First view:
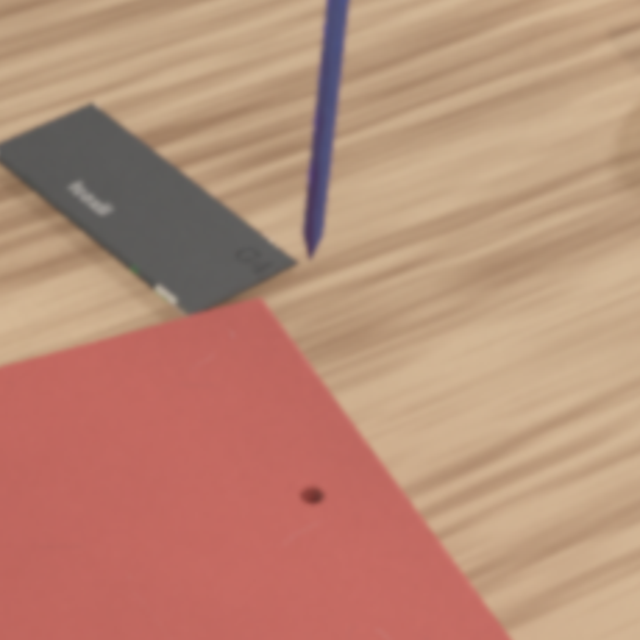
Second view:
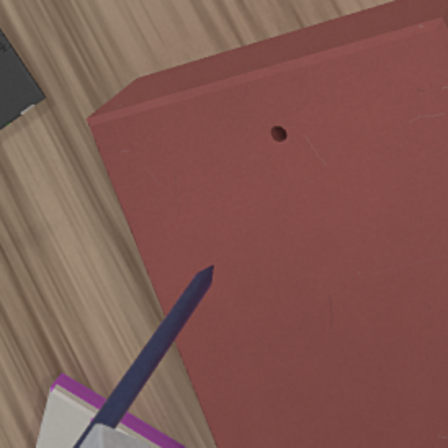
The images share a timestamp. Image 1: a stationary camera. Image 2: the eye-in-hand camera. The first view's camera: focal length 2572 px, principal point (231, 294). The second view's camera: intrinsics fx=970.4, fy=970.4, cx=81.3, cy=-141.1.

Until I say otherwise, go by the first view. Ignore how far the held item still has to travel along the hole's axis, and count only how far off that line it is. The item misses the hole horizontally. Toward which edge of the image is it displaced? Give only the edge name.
left
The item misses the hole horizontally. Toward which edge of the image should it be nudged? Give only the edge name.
right
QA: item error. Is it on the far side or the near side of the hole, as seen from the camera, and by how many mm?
Near side, 1.9 mm
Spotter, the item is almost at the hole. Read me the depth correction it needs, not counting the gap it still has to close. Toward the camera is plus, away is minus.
-1.9 mm
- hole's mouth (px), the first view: (311, 494)
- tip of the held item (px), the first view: (310, 259)
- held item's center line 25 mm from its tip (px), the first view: (333, 40)
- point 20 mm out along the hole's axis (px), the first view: (329, 349)
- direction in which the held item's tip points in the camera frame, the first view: [-0.06, 0.76, 0.64]
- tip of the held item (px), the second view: (212, 266)
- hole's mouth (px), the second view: (278, 134)
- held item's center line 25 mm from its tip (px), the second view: (122, 397)
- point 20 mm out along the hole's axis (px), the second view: (234, 193)
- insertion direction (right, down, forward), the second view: [0.46, -0.13, 0.88]
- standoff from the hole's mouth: 32.6 mm
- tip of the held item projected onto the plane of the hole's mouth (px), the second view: (288, 156)
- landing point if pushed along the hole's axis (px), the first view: (283, 504)
